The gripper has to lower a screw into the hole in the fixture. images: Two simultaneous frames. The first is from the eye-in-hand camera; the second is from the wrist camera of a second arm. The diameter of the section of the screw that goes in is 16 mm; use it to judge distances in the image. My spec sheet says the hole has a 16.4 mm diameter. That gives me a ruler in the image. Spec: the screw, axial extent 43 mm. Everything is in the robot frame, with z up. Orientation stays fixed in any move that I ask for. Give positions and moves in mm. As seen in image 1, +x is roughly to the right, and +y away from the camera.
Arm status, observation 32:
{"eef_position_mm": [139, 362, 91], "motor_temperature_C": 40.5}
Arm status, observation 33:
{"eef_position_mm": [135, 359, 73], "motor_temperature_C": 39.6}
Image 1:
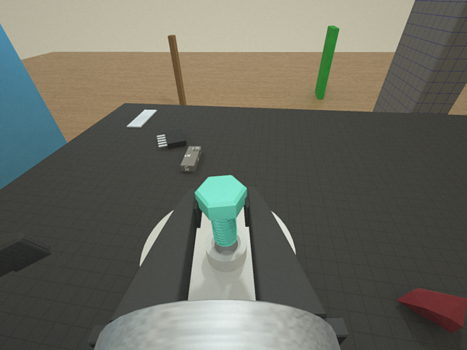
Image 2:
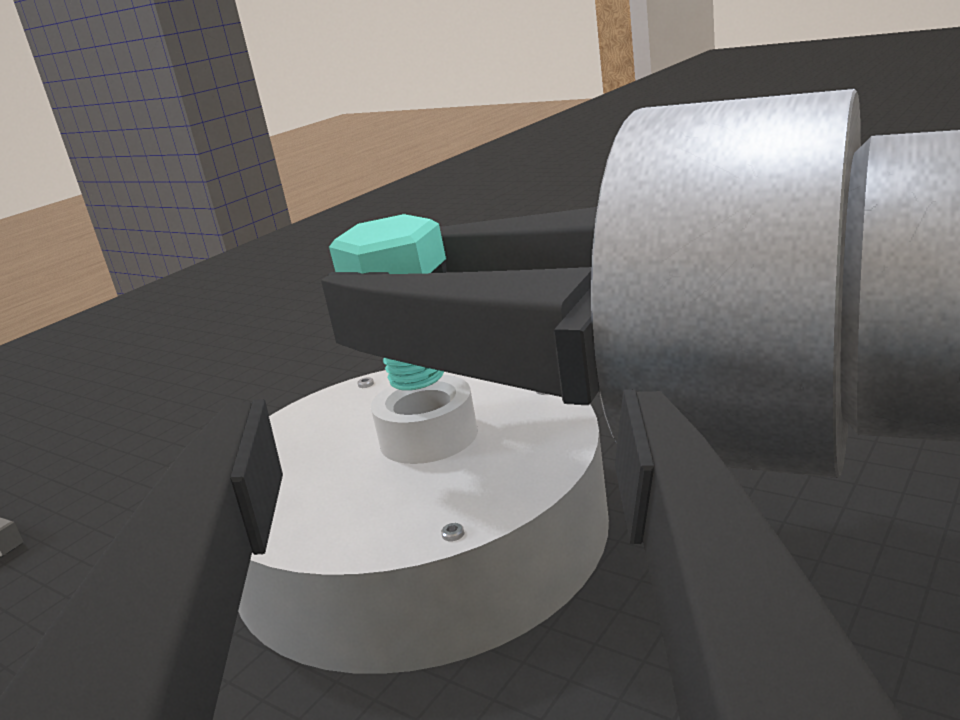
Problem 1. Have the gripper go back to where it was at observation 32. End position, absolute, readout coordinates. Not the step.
[139, 362, 91]

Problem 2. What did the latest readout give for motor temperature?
39.6 C
